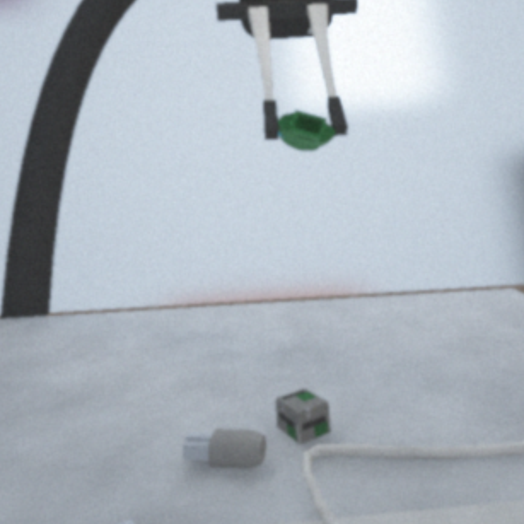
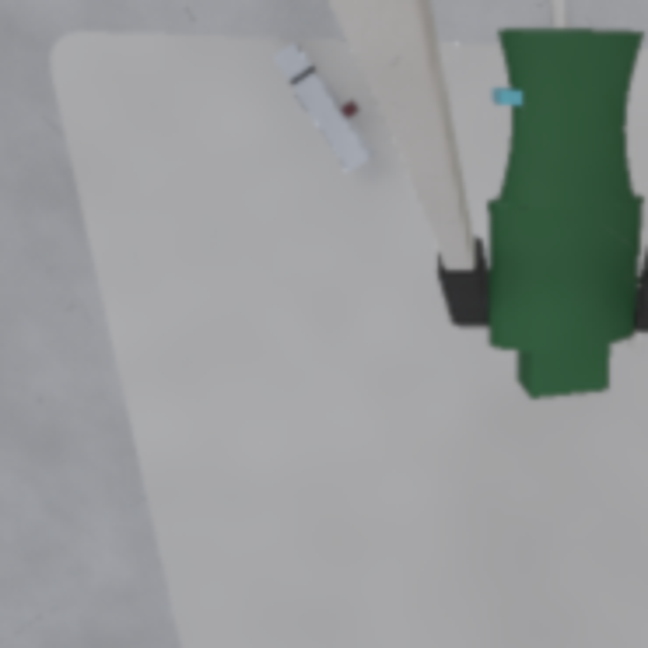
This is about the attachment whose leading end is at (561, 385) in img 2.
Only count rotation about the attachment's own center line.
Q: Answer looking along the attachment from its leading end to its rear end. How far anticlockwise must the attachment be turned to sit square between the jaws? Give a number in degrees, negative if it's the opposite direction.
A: 19
